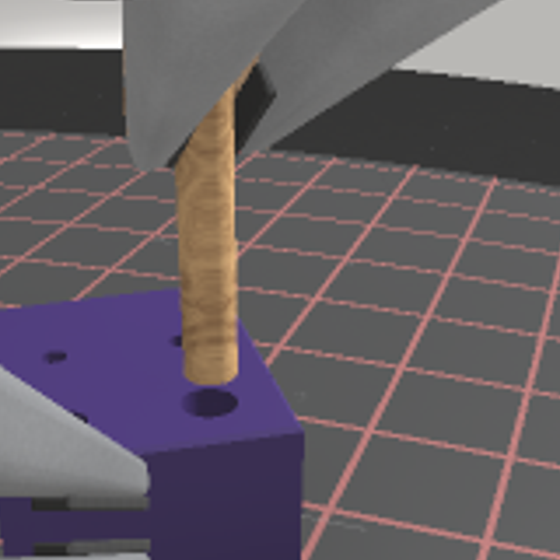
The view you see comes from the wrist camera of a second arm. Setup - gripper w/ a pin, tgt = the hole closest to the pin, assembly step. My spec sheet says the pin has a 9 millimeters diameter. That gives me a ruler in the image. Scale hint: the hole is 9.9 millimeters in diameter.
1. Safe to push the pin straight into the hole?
Yes. It's lined up and straight, so guide it straight in.
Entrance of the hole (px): (209, 402)
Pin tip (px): (210, 372)
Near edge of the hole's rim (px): (209, 417)
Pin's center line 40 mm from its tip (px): (204, 141)
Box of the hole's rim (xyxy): [180, 388, 238, 417]
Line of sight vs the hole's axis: 60 degrees
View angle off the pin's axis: 62 degrees
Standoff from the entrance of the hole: 5.9 mm
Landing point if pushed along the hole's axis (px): (211, 402)
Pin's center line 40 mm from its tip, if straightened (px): (206, 141)
